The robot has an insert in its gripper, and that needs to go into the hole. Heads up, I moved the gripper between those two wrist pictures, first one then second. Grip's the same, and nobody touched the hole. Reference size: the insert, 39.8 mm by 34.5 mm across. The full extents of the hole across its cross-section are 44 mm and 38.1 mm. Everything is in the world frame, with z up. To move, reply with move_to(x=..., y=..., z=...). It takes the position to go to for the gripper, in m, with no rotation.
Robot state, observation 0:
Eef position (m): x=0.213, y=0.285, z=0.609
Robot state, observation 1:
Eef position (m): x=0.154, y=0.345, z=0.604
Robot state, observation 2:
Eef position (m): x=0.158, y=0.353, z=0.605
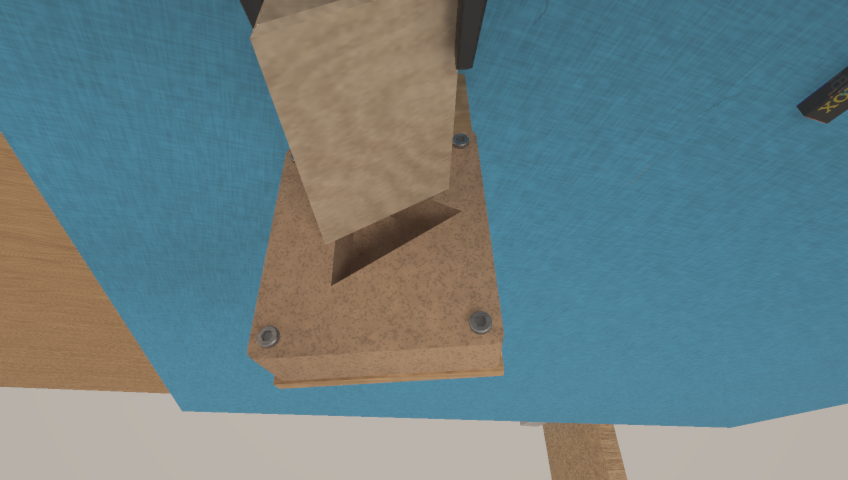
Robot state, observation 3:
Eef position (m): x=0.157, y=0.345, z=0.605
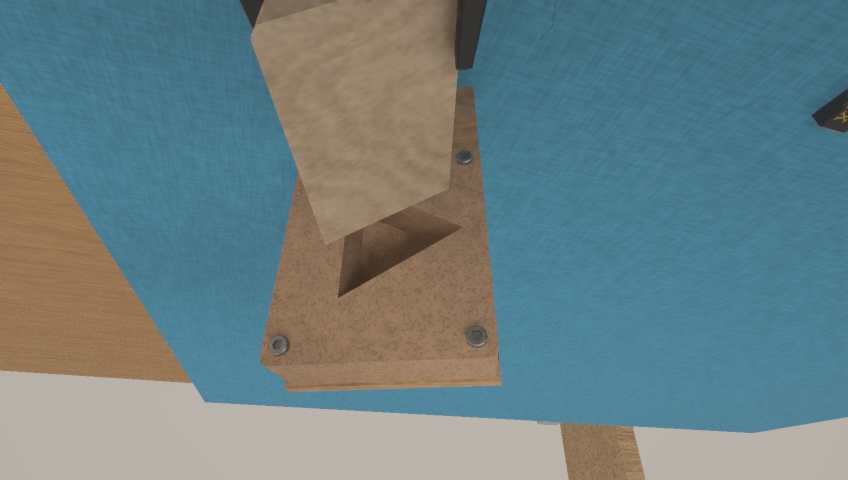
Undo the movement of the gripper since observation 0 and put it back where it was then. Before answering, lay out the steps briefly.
Now at x=0.157, y=0.345, z=0.605
Move by x=0.056, y=-0.060, z=0.004
x: 0.157 + 0.056 = 0.213
y: 0.345 - 0.060 = 0.285
z: 0.605 + 0.004 = 0.609
So: move_to(x=0.213, y=0.285, z=0.609)

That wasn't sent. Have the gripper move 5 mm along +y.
move_to(x=0.157, y=0.350, z=0.605)
